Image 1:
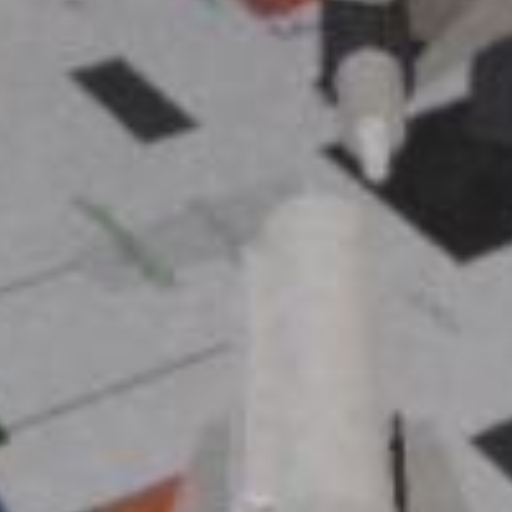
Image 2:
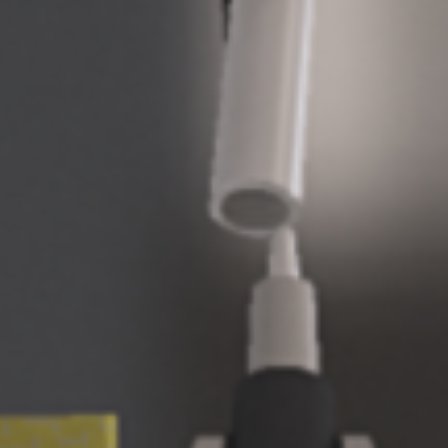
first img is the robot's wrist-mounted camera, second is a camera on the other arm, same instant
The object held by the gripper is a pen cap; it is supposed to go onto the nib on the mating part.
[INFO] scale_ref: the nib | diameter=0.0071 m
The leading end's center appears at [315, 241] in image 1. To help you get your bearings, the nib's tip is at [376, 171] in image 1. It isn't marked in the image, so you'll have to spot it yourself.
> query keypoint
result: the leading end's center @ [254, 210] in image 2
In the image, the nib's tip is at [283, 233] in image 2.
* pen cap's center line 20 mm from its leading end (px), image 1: [320, 349]
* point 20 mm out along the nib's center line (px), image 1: [384, 280]
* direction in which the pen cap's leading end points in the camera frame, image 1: [0.00, -0.37, 0.93]
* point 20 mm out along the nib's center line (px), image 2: [283, 97]
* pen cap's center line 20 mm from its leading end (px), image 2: [265, 81]
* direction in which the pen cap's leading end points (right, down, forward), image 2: [-0.06, 0.75, -0.66]
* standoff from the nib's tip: 8 mm
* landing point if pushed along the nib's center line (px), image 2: [254, 265]
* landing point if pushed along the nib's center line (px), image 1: [314, 199]
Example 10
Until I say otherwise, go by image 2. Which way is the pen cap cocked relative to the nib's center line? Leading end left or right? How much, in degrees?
3 degrees left
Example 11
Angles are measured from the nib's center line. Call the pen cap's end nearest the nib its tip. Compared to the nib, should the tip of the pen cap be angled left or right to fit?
Right.
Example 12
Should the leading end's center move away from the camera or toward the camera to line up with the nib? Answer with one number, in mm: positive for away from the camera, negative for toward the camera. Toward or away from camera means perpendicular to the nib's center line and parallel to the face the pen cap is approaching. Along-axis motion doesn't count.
-6
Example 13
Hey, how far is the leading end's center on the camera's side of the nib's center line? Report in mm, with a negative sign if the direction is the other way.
-6
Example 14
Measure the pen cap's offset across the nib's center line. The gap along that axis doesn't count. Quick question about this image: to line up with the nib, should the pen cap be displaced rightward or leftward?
It should be displaced rightward.
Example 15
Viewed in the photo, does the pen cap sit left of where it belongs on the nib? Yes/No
Yes
